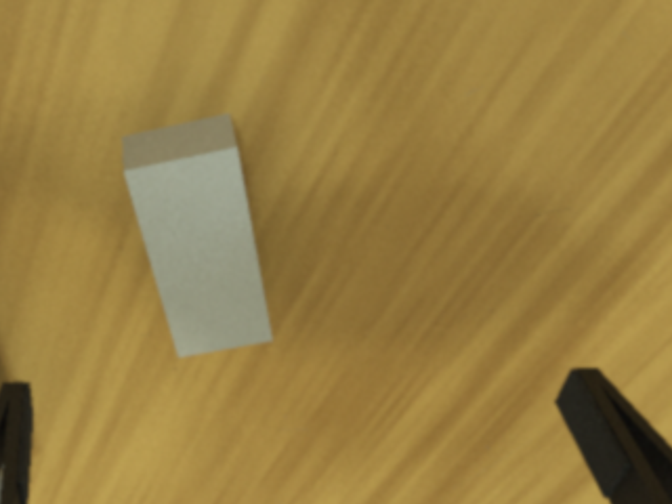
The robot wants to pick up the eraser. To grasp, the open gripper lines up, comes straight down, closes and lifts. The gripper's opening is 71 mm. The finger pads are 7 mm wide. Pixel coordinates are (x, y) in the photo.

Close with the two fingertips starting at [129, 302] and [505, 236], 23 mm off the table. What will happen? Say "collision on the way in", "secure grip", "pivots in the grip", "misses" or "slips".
misses
